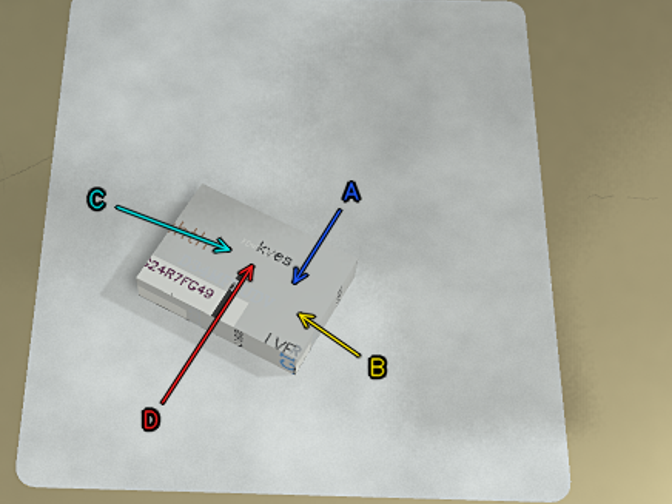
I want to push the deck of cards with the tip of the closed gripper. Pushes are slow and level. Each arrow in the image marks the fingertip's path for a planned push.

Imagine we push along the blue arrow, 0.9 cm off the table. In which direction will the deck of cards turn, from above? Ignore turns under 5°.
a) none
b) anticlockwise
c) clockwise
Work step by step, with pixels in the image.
The push goes from [339, 210] to [294, 282].
In the image, it goes mostly down.
The center of mass is at [247, 277].
The push's line passes right of the center of mass.
Pushing down, right of the center of mass, turns it clockwise.
Answer: c
